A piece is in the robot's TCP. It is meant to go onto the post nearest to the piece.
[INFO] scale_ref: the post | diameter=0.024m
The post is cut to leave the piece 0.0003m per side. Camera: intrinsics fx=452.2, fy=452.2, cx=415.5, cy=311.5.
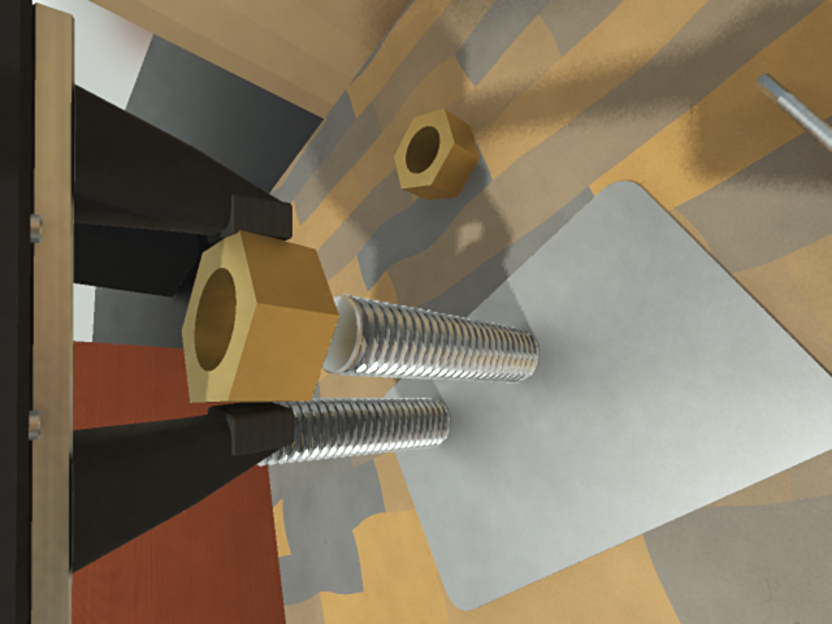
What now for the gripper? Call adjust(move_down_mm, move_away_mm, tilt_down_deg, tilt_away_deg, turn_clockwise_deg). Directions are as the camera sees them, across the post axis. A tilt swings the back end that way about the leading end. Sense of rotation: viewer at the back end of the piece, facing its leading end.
adjust(0.1, 0.2, 0, 0, 0)

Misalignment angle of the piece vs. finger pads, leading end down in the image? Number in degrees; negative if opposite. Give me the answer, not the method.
7

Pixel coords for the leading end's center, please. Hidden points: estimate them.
(291, 328)

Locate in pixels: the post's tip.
(334, 333)

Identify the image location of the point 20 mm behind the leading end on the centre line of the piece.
(215, 319)

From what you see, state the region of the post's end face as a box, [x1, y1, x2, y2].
[313, 296, 357, 371]

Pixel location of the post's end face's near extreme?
(356, 336)

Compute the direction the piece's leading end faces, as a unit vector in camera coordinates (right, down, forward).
[0.71, 0.13, 0.69]

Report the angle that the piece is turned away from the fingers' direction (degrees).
8 degrees

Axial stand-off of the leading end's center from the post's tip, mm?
14 mm

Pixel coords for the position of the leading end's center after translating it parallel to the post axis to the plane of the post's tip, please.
(334, 333)

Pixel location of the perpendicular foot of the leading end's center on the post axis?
(291, 328)

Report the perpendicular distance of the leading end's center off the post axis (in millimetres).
0 mm
